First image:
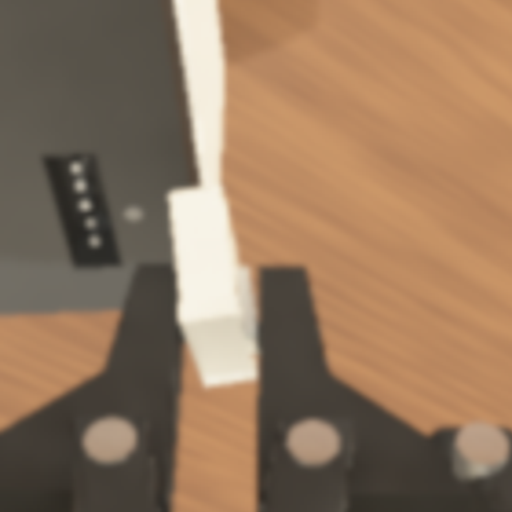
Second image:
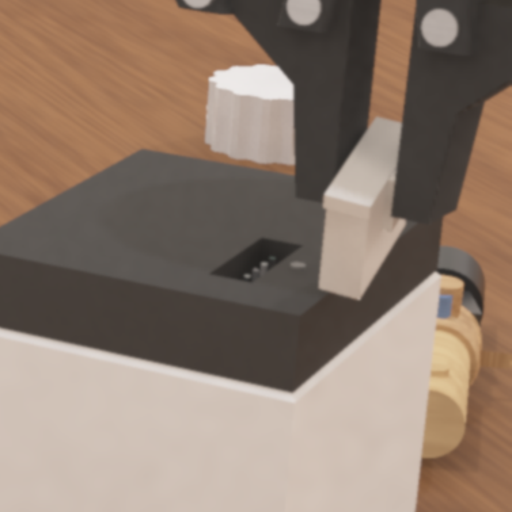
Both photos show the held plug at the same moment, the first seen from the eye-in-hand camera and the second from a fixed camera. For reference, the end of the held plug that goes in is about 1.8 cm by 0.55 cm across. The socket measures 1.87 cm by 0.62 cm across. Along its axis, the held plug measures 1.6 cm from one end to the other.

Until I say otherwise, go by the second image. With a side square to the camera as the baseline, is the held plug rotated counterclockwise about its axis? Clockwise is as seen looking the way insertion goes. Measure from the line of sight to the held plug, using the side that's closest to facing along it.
no
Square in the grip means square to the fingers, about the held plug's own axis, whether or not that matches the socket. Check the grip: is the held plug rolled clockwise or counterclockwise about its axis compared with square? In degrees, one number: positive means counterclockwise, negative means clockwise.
5
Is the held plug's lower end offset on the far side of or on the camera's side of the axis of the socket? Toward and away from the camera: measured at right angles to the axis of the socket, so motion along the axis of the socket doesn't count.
camera's side
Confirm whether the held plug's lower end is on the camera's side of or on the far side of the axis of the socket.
camera's side
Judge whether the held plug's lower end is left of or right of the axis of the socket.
right
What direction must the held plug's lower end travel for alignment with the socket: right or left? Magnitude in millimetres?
left, 13.8 mm
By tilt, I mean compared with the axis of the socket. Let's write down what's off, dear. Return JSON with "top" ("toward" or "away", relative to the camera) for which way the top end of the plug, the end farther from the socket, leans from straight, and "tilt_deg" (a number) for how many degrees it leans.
{"top": "toward", "tilt_deg": 18}
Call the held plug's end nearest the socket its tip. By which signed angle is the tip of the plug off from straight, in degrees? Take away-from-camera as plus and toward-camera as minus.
+18°
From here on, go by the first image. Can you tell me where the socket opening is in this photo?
(84, 214)
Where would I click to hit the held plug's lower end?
(206, 225)
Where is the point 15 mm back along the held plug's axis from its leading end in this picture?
(220, 346)
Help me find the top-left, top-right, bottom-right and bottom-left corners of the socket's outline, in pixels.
(41, 156), (95, 153), (122, 266), (73, 269)
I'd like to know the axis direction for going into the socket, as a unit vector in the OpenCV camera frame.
[0.00, -0.73, 0.69]
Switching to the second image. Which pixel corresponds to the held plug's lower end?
(362, 257)
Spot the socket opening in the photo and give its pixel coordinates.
(256, 259)
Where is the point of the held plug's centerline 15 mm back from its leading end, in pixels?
(373, 164)
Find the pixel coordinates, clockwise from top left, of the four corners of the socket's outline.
(208, 274), (261, 237), (303, 245), (251, 282)
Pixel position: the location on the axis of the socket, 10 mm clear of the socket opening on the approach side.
(262, 189)
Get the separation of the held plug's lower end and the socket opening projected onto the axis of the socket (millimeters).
3.0 mm
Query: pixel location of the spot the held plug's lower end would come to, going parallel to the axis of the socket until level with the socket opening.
(360, 279)
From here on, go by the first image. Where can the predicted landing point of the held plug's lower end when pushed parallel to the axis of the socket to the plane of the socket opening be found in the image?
(206, 207)
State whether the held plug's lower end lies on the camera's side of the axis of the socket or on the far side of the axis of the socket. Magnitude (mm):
camera's side, 3.4 mm
